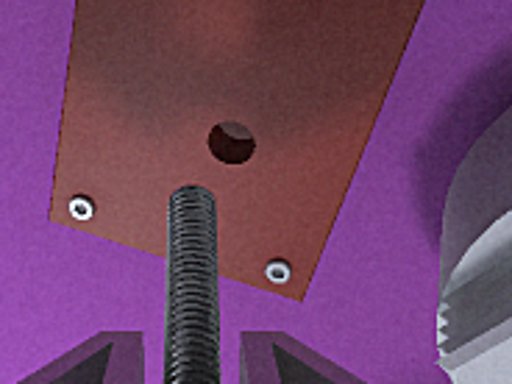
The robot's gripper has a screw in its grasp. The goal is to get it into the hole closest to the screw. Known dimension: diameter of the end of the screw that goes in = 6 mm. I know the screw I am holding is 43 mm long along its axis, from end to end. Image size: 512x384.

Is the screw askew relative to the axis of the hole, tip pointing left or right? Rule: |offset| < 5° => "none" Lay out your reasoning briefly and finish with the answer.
Tip at (192, 203)
20 mm back along its center line: (192, 315)
If it were straight, that would be at (150, 305)
The difference has a component of 42.4 px right
At about 9.34 px/mm, that's 42.4 / 9.34 = 4.5 mm
Its tail end leans asin(4.5 / 20) = 13° that way, so its tip points left
=> Left
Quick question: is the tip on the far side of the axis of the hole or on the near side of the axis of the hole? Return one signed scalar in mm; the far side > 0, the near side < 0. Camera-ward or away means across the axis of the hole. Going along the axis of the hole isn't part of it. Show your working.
Tip at (192, 203), hole at (231, 143)
Gap along the axis ≈ 24.9 mm
Pushed straight in, it lands at (231, 106)
Its miss has a component of 34.1 px to the near side
Scale that way ≈ 6.25 px/mm
Offset = 34.1 / 6.25 = 5.5 mm
=> -5.5
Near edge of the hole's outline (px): (239, 123)
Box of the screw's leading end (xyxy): [168, 183, 215, 222]
